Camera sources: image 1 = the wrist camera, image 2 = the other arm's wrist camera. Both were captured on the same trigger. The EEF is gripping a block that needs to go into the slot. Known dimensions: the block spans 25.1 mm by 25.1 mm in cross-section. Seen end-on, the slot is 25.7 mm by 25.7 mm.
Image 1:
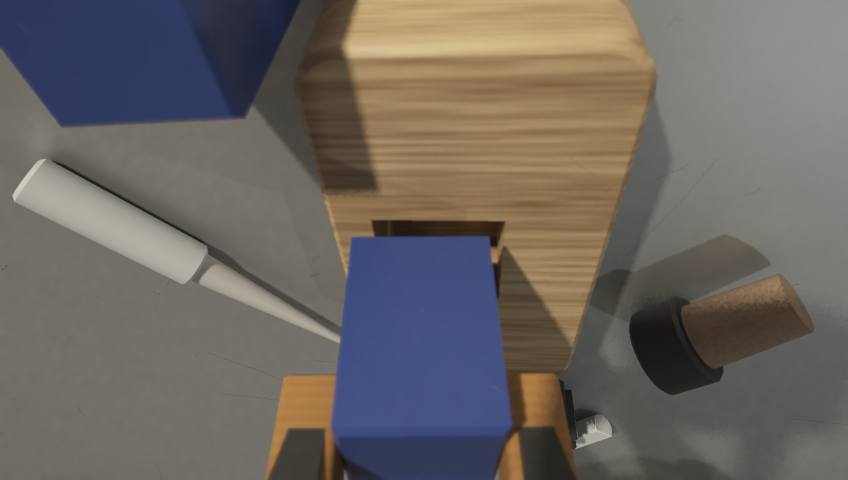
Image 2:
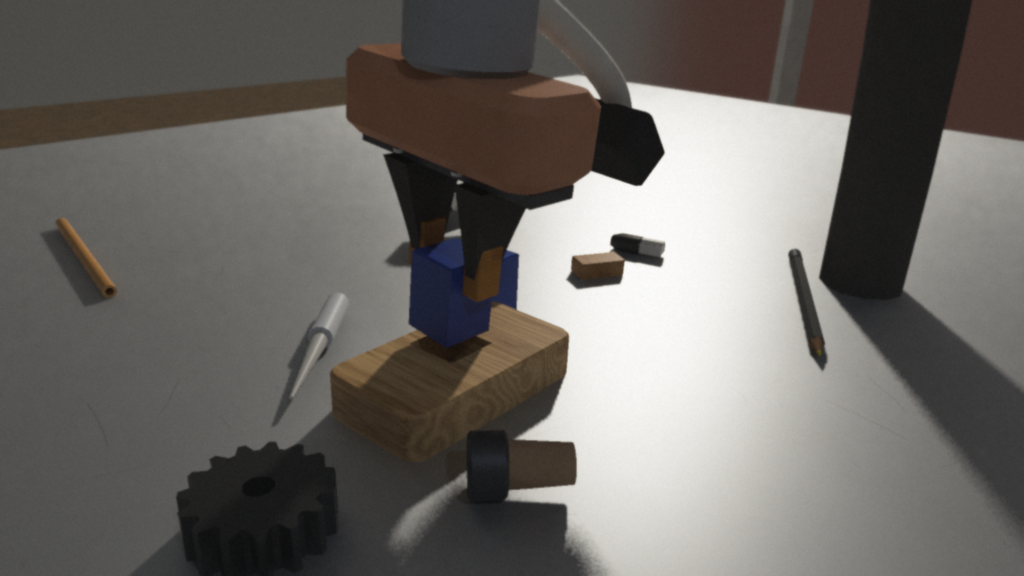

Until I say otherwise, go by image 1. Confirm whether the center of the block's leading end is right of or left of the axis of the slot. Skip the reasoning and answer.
left
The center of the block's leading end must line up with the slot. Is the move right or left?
right
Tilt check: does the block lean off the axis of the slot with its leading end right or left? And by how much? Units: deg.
left, 4°
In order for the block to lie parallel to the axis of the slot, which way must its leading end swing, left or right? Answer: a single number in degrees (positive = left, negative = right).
-4
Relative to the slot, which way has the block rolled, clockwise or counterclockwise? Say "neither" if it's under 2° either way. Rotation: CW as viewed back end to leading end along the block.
clockwise
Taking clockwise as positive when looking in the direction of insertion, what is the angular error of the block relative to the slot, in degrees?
4°
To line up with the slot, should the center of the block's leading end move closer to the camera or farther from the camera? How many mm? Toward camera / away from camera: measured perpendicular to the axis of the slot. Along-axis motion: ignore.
farther, 1.7 mm
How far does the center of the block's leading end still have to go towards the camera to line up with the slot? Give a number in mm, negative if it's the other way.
-1.7
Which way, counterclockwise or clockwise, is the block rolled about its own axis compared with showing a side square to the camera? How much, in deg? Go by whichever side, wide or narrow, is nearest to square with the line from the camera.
0°
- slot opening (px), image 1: (440, 262)
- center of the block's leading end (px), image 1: (420, 274)
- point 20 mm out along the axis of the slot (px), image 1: (435, 347)
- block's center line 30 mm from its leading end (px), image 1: (421, 420)
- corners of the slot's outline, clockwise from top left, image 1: (371, 219), (505, 220), (499, 298), (386, 296)
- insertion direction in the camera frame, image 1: [0.07, -0.76, 0.65]
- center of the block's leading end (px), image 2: (448, 329)
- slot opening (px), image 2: (451, 343)
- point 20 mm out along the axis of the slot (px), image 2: (451, 301)
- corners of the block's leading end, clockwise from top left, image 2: (411, 326), (450, 311), (485, 332), (446, 348)
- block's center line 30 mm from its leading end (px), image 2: (453, 267)
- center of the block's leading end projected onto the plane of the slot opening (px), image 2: (448, 338)
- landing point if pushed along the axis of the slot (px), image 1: (422, 255)
